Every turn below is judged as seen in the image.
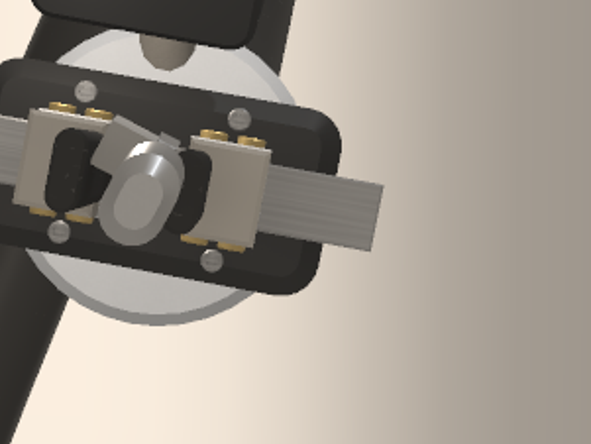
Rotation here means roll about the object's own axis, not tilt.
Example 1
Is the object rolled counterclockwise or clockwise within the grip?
clockwise

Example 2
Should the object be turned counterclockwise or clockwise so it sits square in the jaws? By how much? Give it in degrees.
17.7° counterclockwise
